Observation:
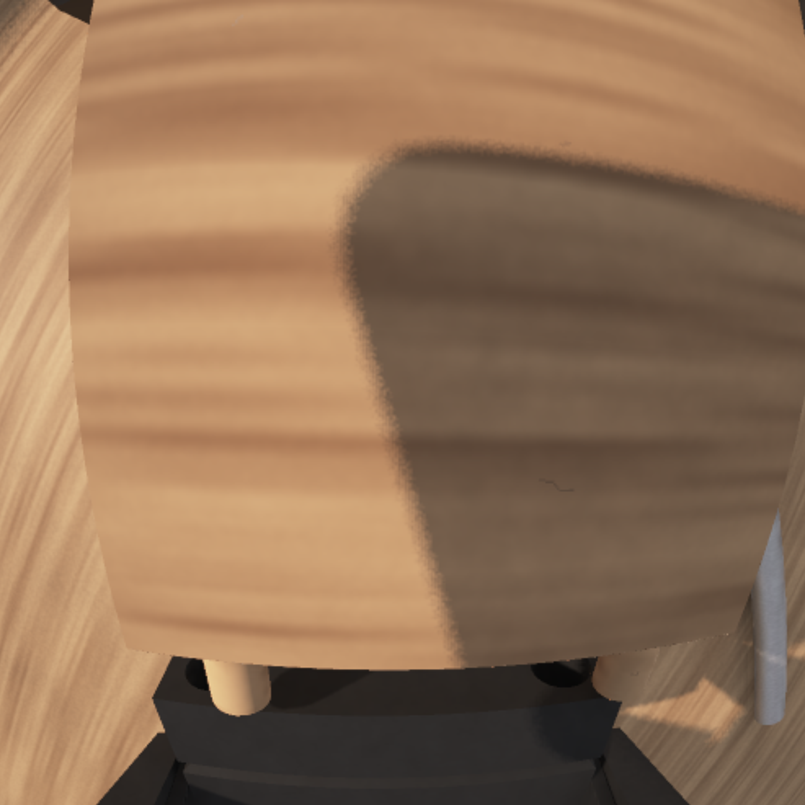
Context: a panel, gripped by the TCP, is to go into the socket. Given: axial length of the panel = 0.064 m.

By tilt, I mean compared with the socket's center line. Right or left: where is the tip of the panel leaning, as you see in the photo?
left
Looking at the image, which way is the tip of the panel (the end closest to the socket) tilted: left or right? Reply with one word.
left
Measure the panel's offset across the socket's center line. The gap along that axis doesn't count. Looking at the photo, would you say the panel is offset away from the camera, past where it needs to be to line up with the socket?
No
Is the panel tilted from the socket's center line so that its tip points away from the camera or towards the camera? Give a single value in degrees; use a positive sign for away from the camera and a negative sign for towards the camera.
0
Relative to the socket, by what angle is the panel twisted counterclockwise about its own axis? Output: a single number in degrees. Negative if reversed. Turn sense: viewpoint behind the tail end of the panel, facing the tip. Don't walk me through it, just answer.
1
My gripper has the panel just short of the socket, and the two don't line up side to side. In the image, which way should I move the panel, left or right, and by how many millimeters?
Left, 4.4 mm
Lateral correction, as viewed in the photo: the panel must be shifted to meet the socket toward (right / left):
Left
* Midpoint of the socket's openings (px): (388, 677)
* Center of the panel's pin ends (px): (438, 704)
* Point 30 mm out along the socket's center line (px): (385, 337)
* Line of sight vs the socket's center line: 45°
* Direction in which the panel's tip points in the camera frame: [-0.04, 0.96, 0.26]
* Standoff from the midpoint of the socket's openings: 1.1 mm
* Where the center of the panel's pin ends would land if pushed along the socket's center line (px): (437, 713)
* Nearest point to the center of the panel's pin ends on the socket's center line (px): (388, 668)
